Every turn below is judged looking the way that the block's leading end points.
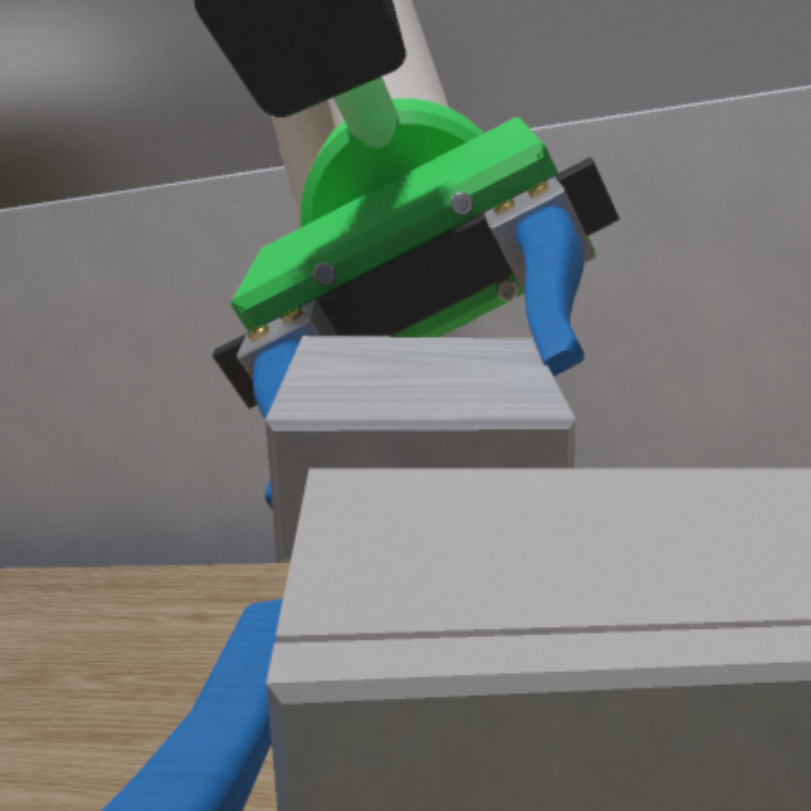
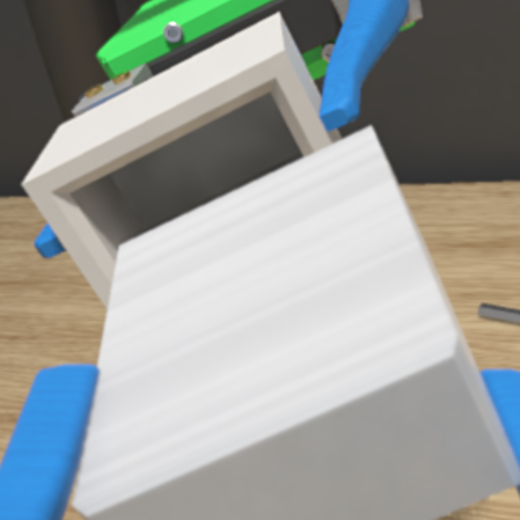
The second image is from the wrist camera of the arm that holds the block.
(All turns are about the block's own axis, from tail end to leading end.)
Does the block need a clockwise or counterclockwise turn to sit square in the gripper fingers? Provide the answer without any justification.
Clockwise

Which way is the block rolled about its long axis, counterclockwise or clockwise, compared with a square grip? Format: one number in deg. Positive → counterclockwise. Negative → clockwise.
28
